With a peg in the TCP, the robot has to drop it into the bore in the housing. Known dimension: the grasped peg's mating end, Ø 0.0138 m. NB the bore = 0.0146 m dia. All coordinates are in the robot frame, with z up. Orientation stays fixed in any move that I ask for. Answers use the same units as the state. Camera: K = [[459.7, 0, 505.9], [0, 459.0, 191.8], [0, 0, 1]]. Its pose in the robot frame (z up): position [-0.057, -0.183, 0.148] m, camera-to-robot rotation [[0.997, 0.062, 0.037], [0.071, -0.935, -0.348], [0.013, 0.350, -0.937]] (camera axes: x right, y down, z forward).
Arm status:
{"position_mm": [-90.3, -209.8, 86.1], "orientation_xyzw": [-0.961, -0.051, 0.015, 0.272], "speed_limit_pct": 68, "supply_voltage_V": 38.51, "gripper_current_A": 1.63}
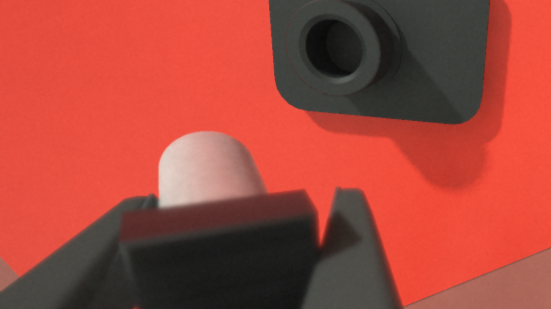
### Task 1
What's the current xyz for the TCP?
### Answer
[-90.3, -209.8, 86.1]
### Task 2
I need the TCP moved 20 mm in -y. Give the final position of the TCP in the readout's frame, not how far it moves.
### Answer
[-90.3, -229.8, 86.1]
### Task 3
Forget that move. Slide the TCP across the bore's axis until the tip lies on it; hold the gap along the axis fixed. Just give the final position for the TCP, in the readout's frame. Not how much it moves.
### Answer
[-85.0, -192.5, 86.1]
